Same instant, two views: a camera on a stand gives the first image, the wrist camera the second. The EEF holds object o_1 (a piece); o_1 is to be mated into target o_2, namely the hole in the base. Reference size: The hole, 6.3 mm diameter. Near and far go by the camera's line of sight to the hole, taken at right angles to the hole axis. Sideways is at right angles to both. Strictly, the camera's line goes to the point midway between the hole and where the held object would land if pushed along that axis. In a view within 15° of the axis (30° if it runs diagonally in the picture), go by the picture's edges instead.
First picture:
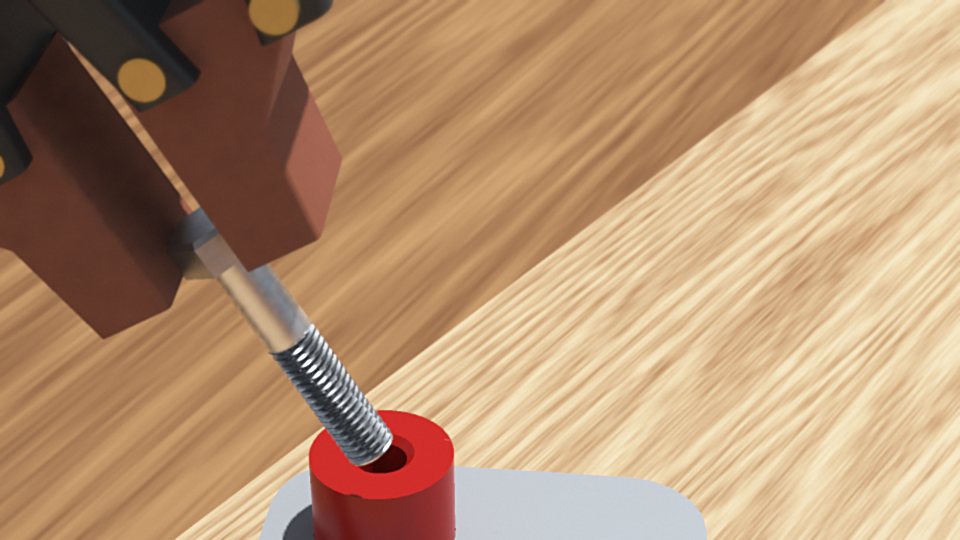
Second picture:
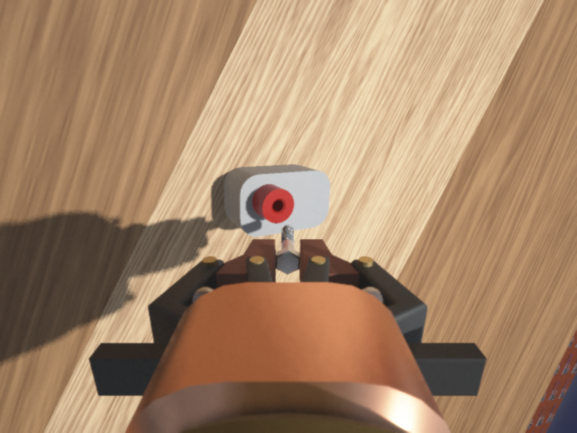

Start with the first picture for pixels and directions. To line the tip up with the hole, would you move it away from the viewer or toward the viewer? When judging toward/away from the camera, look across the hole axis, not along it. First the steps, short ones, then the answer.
The first picture: tip at [372, 448], hole at [381, 453]
The second picture: tip at [287, 230], hole at [278, 206]
Let g be the gap along the axis, d the offset away from the first picture's camera, and s the offset to the right in the first picture
s ≈ -1.1 mm
In the first picture it looks 0.5 mm out along the axis: 0.79 g + 0.61 d = 0.5
In the second picture it looks 9.3 mm out along the axis: 0.53 g - 0.56 d + 0.64 s = 9.3
Solving: g = 8.3 mm, d = -10.0 mm
So: away
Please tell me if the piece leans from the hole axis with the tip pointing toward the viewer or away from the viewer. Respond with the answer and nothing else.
toward
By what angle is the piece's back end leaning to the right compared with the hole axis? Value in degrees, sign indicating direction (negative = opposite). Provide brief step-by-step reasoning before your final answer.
Tip at [372, 448]
30 mm back along its center line: [228, 253]
If it were straight, that would be at [361, 225]
The difference has a component of 135.2 px to the left
At about 9.3 px/mm, that's 135.2 / 9.3 = 14.5 mm
Its back end leans asin(14.5 / 30) = 29° that way, so its tip points to the right
So: -29
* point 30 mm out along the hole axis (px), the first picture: [372, 244]
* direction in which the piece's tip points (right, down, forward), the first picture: [0.49, 0.75, 0.44]
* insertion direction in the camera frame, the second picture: [-0.49, -0.28, 0.83]
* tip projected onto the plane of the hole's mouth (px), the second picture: [279, 225]
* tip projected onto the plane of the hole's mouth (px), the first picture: [374, 504]
